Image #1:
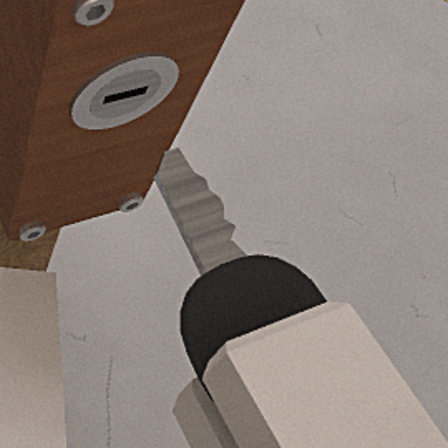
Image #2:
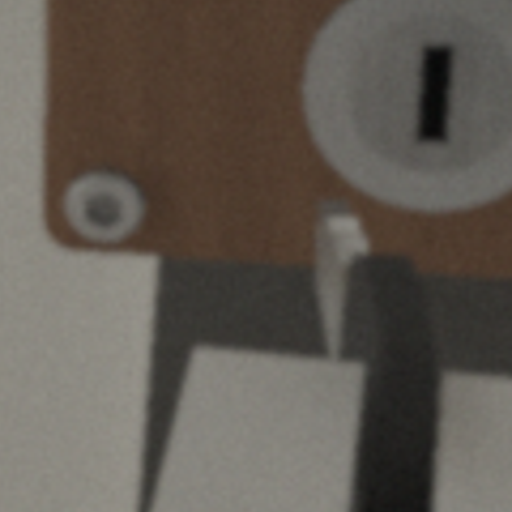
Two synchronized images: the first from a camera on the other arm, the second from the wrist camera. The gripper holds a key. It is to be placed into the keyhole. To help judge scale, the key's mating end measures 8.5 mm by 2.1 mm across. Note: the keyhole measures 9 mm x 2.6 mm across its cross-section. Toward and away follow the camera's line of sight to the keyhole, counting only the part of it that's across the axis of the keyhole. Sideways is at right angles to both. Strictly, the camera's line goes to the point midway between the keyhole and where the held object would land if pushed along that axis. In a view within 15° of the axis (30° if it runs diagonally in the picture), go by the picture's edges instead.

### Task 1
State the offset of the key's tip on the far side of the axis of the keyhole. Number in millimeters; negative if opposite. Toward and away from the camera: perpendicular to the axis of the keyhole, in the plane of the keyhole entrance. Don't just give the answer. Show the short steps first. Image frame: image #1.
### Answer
Image #1: leading end at (169, 151), keyhole at (125, 94)
Image #2: leading end at (331, 214), keyhole at (434, 94)
Let g be the gap along the axis, d the offset away from image #1's camera, and s the offset to the right in image #1
s ≈ 1.9 mm
In image #1 it looks 11.7 mm out along the axis: 0.88 g + 0.47 d = 11.7
In image #2 it looks -7.7 mm across the axis (right is positive): 0.9 d - 0.43 s = -7.7
Solving: g = 17.4 mm, d = -7.6 mm
Answer: -7.6

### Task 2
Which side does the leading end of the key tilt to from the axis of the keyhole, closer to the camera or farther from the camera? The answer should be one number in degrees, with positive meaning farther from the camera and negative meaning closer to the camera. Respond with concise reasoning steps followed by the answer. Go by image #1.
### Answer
If it were straight, the key would be seen about 67° from end-on
It's seen about 76° from end-on
Its rear end leans 76 - 67 = 9° farther from the camera, so its leading end points closer to the camera
Answer: -9

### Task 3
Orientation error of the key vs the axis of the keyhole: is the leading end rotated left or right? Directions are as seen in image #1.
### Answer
Right

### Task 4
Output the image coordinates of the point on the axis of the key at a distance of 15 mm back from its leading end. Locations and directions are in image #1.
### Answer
(212, 236)

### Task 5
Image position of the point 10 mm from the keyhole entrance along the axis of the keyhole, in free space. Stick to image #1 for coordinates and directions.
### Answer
(149, 138)

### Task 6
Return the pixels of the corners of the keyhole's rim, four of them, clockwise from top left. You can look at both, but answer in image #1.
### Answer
(105, 96), (148, 85), (145, 93), (102, 104)

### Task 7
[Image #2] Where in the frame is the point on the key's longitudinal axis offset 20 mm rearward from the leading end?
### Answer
(361, 357)

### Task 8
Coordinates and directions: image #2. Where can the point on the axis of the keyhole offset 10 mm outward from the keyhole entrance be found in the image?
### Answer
(434, 151)

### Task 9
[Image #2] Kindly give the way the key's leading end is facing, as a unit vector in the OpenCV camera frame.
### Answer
[-0.12, -0.30, 0.95]

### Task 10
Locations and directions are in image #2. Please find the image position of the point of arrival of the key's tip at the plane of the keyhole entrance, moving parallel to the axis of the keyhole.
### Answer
(341, 110)

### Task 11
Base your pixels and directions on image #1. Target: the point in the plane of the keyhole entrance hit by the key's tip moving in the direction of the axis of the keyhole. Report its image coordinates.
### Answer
(124, 72)

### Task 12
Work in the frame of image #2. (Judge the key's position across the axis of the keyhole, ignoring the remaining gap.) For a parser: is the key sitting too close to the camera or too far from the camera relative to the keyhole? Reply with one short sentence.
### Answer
It is too far from the camera.

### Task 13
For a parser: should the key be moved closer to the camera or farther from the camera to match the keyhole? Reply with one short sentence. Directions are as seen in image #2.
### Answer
It should be moved closer to the camera.
